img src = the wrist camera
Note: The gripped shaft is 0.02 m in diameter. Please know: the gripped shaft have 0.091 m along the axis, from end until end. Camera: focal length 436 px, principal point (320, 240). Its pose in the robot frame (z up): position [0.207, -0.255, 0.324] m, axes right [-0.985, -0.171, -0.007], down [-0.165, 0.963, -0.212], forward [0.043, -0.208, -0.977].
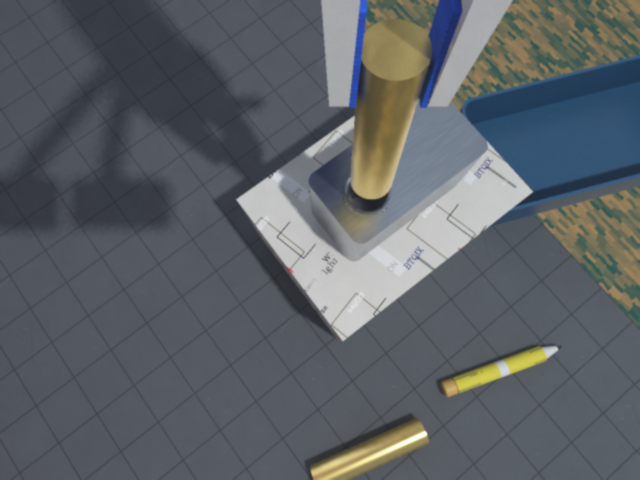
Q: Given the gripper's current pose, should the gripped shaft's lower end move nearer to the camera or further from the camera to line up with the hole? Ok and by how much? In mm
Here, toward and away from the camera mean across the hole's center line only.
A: Nearer, 0.3 mm
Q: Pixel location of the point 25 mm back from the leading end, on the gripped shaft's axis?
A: (375, 155)
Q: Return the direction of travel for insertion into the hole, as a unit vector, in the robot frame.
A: [0.00, 0.00, -1.00]
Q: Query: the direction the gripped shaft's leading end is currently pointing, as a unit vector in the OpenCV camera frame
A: [0.04, 0.26, 0.96]
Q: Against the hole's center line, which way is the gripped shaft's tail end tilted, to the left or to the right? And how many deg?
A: Left, 3°
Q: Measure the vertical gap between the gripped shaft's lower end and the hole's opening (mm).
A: 15.5 mm
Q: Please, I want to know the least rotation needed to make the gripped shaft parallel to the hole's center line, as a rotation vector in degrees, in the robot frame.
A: [-3, -2, 0]
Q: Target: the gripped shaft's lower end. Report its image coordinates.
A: (371, 179)
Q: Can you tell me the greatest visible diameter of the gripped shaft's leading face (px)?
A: 42 px
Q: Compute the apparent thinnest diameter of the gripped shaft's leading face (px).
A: 39 px
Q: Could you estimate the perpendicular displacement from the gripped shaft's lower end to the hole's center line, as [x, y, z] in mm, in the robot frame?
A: [-0.1, 0.3, 0.0]
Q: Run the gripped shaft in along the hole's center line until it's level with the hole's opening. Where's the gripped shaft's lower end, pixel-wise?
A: (368, 190)
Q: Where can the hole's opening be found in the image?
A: (368, 190)
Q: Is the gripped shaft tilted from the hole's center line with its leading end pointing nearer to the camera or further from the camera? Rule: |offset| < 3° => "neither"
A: neither
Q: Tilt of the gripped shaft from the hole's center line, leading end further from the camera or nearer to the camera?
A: Nearer
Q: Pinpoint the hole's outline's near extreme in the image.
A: (362, 209)
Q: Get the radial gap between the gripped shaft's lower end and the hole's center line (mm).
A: 0.3 mm
